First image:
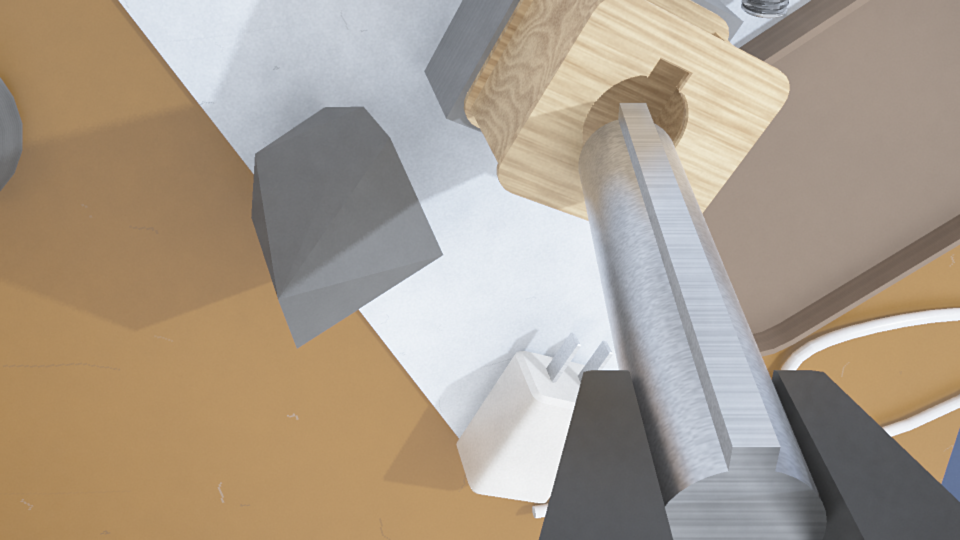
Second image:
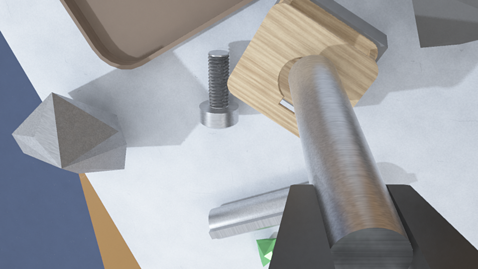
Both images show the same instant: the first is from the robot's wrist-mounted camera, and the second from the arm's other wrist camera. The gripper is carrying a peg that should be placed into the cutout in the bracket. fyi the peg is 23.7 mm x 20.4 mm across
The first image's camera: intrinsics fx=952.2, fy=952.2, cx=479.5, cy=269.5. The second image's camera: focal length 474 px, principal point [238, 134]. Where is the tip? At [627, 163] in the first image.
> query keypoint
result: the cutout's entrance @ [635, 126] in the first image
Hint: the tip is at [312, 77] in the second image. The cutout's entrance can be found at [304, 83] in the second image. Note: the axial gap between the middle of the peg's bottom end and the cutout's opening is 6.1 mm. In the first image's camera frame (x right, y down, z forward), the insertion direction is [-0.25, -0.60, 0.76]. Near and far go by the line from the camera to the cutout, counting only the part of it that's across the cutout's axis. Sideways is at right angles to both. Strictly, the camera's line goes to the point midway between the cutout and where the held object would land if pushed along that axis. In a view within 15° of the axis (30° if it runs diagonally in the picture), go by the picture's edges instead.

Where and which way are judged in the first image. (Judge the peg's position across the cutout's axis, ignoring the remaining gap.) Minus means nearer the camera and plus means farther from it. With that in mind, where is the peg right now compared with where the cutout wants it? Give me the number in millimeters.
+1.8 mm

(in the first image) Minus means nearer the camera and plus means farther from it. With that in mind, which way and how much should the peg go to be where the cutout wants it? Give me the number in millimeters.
-1.8 mm

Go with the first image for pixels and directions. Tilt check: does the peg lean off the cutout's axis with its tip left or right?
Right

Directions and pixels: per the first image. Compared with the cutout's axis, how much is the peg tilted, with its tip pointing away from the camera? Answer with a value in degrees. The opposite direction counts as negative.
14

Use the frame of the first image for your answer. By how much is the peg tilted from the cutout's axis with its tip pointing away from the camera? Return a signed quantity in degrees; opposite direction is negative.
14

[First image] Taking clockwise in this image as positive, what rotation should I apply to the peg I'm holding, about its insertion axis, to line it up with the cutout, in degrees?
+29°

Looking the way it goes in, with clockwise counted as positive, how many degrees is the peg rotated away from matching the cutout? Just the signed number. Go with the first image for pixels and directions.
-29
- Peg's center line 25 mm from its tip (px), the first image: [644, 221]
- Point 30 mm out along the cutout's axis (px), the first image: [695, 204]
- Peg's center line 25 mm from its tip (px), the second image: [321, 106]
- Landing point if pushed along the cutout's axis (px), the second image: [314, 73]
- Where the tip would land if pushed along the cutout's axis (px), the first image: [616, 148]
